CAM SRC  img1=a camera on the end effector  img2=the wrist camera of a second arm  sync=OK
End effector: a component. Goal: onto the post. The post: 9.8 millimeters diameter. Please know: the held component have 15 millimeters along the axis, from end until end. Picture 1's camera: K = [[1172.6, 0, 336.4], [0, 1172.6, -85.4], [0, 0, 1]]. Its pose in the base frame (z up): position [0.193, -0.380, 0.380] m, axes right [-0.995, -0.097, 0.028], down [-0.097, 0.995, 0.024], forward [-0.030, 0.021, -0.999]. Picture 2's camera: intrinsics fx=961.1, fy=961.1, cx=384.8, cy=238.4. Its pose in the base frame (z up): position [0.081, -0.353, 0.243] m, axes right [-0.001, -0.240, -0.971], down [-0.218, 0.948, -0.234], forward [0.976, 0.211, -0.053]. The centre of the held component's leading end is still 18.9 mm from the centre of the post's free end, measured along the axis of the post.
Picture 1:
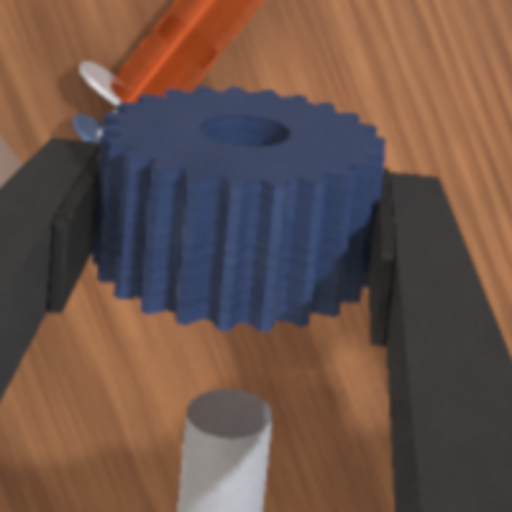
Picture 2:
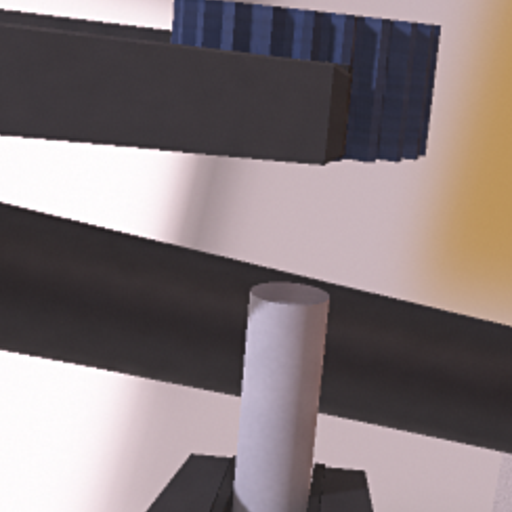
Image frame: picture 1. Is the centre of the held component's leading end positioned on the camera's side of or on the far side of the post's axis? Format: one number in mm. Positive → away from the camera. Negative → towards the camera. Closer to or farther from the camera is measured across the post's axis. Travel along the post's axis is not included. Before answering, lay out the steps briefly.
Picture 1: leading end at [233, 260], post at [229, 412]
Picture 2: leading end at [297, 139], post at [290, 293]
Let g be the gap along the axis, d the offset away from picture 1's camera, and s the offset to the right in picture 1
s ≈ -1.1 mm
In picture 1 it looks 15.6 mm out along the axis: 0.85 g + 0.53 d = 15.6
In picture 2 it looks -0.8 mm across the axis (right is positive): 1.0 d - 0.04 s = -0.8
Solving: g = 18.9 mm, d = -0.8 mm
Answer: -0.8
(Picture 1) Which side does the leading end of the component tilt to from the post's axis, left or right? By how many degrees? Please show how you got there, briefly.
Leading end at [233, 260]
10 mm back along its center line: [241, 175]
If it were straight, that would be at [241, 175]
The difference has a component of 0.0 px left
At about 9.09 px/mm, that's 0.0 / 9.09 = 0.0 mm
Its rear end leans asin(0.0 / 10) = 0° that way
Answer: 0°
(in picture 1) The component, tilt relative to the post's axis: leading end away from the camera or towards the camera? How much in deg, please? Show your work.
If it were straight, the component would be seen about 64° from end-on
It's seen about 64° from end-on
Its rear end leans 64 - 64 = 0°
Answer: 0°
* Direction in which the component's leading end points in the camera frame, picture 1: [-0.10, 0.98, 0.15]
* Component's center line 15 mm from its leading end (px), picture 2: [309, 12]
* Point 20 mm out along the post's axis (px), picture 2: [304, 132]
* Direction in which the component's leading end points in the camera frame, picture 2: [-0.11, 0.97, 0.22]
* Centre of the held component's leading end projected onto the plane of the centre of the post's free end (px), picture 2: [284, 290]
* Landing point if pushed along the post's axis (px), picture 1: [219, 416]
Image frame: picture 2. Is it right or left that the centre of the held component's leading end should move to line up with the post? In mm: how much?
Right, 0.8 mm
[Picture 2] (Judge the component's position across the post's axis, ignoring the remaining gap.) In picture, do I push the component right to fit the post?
Yes
